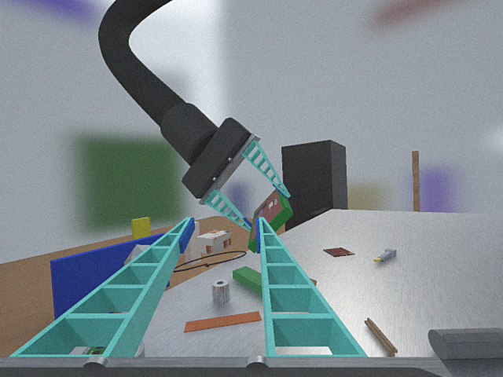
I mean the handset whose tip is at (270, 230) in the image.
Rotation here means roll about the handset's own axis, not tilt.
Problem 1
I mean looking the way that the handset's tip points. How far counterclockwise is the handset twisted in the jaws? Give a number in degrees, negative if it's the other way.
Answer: +2

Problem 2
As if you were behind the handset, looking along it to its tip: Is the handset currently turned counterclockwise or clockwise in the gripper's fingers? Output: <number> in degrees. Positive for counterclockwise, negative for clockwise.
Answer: +2
